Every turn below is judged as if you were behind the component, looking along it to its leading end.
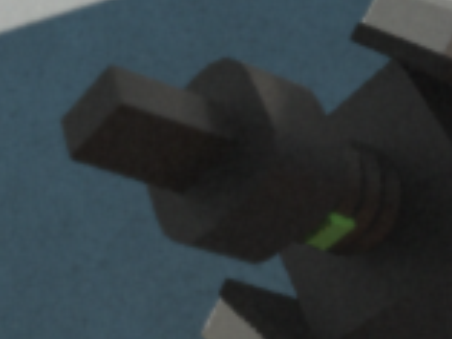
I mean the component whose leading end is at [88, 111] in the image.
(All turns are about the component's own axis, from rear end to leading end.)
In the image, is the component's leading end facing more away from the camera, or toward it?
Toward

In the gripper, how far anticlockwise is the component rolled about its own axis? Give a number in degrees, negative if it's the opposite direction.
27

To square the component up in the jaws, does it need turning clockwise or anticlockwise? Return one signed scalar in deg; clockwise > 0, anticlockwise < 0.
27
